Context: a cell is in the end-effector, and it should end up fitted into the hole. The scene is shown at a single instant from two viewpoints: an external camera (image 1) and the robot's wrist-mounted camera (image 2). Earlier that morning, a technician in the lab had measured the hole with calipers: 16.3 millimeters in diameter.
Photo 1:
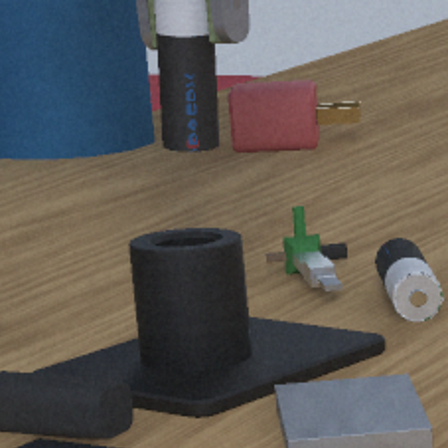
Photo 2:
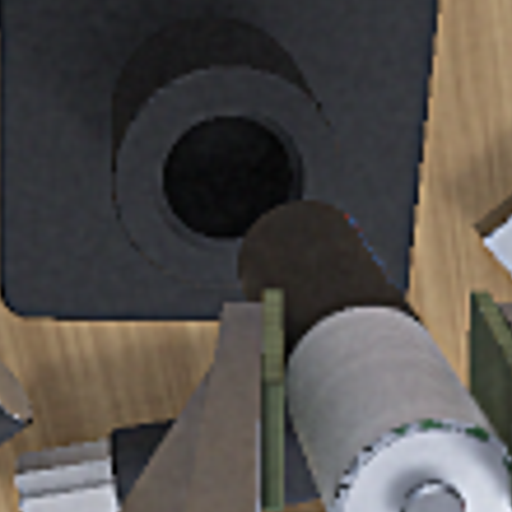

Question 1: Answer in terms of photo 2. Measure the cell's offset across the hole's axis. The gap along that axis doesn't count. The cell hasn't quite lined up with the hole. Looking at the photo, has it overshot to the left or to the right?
It has overshot to the right.
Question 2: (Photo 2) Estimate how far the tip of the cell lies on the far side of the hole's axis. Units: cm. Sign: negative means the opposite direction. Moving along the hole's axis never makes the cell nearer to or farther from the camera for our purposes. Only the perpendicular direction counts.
0.29
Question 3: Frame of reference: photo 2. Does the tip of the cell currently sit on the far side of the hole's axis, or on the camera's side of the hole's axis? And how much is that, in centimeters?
0.29 cm to the far side
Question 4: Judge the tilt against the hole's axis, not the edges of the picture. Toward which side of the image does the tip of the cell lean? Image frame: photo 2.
Left
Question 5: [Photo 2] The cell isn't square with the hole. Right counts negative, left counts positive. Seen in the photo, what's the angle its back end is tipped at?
-3°
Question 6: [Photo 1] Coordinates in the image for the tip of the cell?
[191, 147]
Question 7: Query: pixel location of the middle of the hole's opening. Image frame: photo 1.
[185, 238]
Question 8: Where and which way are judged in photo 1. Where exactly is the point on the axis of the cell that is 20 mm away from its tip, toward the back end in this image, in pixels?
[187, 67]
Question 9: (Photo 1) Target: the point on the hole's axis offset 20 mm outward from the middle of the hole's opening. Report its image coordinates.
[178, 161]
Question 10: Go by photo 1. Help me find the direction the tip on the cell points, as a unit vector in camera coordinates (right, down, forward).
[-0.02, 0.94, 0.34]
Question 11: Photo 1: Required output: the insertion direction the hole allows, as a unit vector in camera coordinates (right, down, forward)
[0.03, 0.95, 0.32]
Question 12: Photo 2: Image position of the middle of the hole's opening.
[228, 182]
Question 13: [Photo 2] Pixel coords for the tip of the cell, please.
[302, 261]
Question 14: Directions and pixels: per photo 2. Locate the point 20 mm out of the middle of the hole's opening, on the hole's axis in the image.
[243, 238]
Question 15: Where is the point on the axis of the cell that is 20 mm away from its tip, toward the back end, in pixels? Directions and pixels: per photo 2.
[341, 338]
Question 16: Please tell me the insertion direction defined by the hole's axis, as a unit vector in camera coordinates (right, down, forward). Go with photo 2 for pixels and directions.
[-0.11, -0.36, 0.93]
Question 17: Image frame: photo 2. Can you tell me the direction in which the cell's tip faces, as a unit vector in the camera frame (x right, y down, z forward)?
[-0.17, -0.36, 0.92]
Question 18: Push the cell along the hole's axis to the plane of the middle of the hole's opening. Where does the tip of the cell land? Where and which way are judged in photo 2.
[276, 190]
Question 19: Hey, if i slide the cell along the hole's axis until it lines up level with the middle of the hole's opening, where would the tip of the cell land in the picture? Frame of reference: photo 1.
[200, 241]
